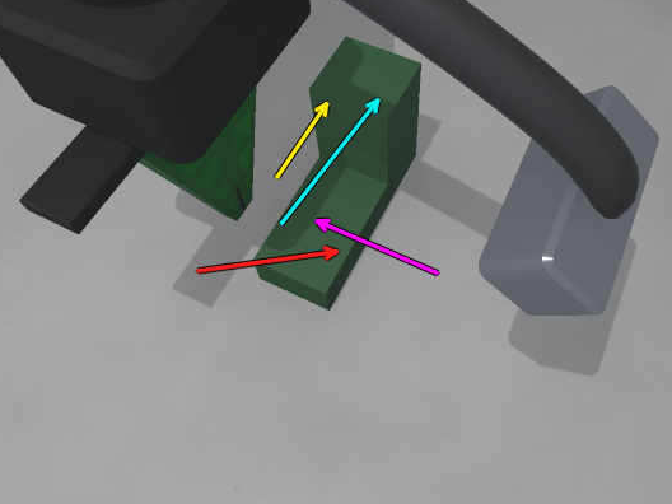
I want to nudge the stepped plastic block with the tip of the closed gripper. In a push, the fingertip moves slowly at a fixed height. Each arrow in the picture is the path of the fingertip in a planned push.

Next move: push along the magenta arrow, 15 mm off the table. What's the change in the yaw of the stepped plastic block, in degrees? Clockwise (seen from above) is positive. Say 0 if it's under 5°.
26

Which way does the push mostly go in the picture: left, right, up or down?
left

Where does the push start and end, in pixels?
From [437, 272] to [317, 221]
